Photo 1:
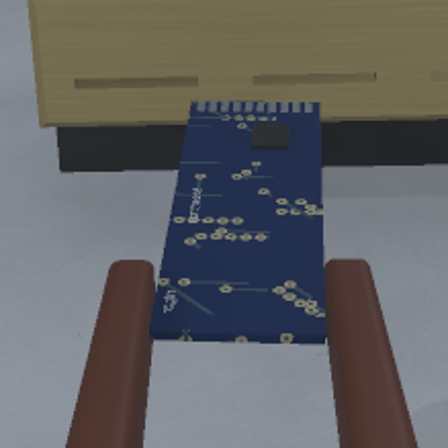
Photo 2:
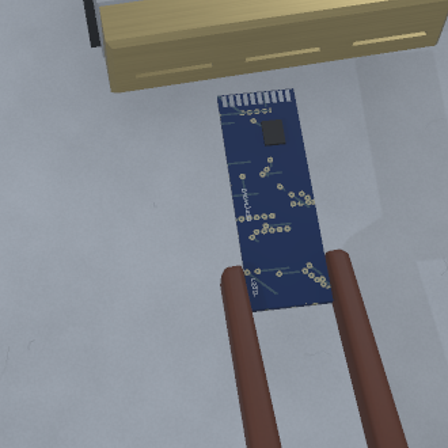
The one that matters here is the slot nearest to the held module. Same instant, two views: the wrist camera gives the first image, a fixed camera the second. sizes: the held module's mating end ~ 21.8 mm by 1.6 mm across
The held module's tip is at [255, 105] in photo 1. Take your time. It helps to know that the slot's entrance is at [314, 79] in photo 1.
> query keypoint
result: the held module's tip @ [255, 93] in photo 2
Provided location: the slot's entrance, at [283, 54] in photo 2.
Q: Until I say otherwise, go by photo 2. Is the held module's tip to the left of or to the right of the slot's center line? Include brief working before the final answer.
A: Tip at [255, 93], slot at [283, 54]
Gap along the axis ≈ 11.6 mm
Pushed straight in, it lands at [246, 58]
Its miss has a component of 36.2 px to the left
Scale that way ≈ 3.5 px/mm
Offset = 36.2 / 3.5 = 10.3 mm
=> Left

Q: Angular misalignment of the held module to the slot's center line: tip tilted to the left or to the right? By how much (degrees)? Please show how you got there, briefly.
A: Tip at [255, 93]
50 mm back along its center line: [283, 257]
If it were straight, that would be at [293, 253]
The difference has a component of 11.1 px to the left
At about 3.8 px/mm, that's 11.1 / 3.8 = 2.9 mm
Its rear end leans asin(2.9 / 50) = 3° that way, so its tip points to the right
=> Right, 3°

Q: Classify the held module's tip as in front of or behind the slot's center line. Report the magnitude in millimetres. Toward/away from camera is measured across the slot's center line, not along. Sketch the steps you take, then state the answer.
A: Photo 2: tip at [255, 93], slot at [283, 54]
Photo 1: tip at [255, 105], slot at [314, 79]
Let g be the gap along the axis, d the offset away from photo 2's camera, and s the offset to the right in photo 2
s ≈ -10.4 mm
In photo 2 it looks 8.4 mm out along the axis: 0.85 g + 0.52 d + 0.01 s = 8.4
In photo 1 it looks 2.9 mm out along the axis: 0.41 g + 0.91 d - 0.06 s = 2.9
Solving: g = 11.7 mm, d = -2.8 mm
=> In front, 2.8 mm

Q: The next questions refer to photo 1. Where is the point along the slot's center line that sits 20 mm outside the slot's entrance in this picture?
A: [321, 128]

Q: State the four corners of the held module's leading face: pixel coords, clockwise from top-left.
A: [191, 100], [320, 102], [319, 110], [191, 108]

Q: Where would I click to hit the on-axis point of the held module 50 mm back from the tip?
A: [242, 273]

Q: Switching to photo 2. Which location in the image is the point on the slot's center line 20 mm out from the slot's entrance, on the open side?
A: [298, 113]

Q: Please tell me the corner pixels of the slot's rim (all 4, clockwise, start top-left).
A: [245, 58], [321, 46], [320, 50], [245, 61]

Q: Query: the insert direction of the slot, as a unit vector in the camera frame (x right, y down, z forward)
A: [-0.18, -0.89, 0.41]

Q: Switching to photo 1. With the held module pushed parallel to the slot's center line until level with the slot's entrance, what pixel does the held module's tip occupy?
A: [254, 77]
